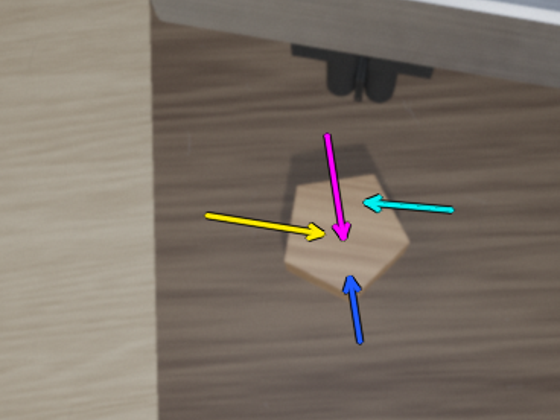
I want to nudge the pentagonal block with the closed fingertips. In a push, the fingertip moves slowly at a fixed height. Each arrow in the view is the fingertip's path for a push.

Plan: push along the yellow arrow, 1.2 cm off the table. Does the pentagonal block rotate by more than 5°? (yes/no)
no
